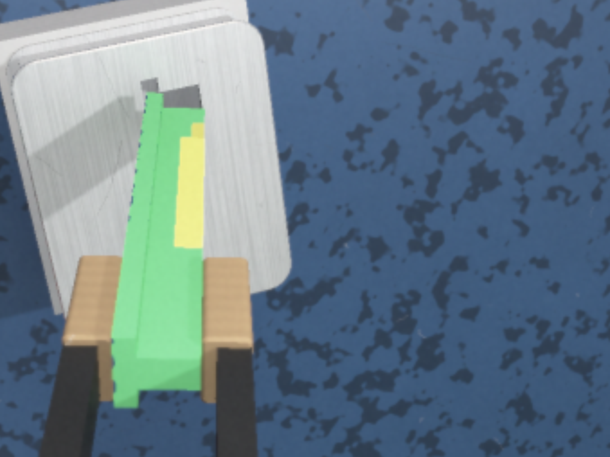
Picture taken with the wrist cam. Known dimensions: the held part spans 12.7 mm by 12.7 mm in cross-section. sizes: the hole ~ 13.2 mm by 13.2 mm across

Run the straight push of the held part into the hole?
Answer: Not yet. Swing the held part's rear end 14 deg right and 9 deg up in the image, pivoting on its tip. Roll it 8 deg counterclockwise, as seen from its rear end. Shift the held part 1.3 mm right and 1.5 mm up in the image. Then guide it straight in.
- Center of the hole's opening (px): (173, 102)
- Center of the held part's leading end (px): (175, 120)
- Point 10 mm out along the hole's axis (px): (182, 114)
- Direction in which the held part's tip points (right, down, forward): [0.01, -0.51, 0.86]
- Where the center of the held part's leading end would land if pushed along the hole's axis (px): (167, 109)
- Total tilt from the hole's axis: 17 deg
